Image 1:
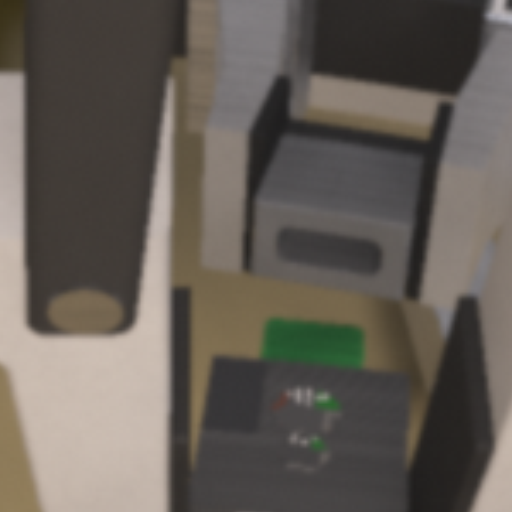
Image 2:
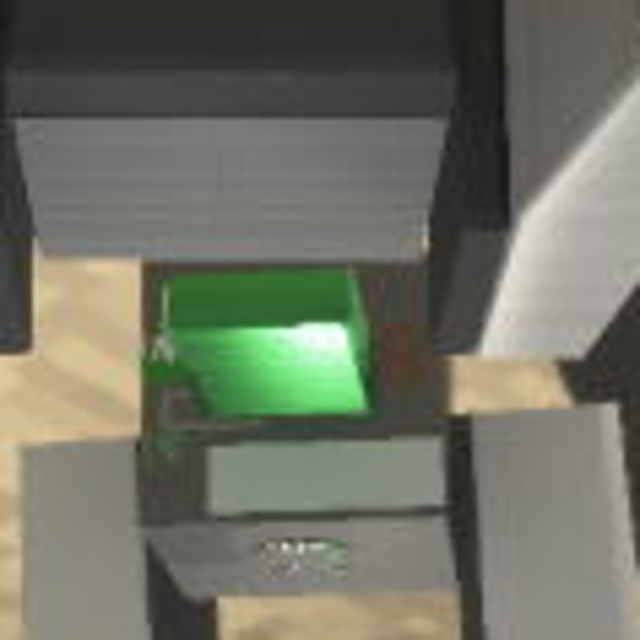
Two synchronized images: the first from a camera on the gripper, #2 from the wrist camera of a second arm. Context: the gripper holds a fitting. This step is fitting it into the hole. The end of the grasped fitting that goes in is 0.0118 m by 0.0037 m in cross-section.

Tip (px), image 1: (314, 333)
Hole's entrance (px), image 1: (328, 252)
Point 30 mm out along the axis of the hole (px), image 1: (281, 391)
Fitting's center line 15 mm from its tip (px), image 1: (306, 414)
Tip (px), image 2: (258, 300)
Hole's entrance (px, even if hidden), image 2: (230, 159)
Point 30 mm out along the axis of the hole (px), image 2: (230, 338)
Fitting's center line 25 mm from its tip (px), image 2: (300, 416)
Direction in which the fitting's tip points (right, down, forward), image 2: [-0.13, -0.28, -0.95]
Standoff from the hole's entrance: 19.5 mm
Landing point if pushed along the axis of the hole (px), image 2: (262, 178)
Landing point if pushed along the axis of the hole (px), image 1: (342, 247)

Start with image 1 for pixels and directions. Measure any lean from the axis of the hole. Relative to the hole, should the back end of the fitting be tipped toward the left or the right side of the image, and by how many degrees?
Toward the left side, 7 degrees

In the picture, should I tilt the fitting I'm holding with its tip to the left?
No

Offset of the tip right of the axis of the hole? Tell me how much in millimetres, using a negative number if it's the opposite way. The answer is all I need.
1.4

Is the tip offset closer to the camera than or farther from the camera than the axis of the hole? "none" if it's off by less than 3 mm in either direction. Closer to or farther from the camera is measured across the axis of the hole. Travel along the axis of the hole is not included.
none
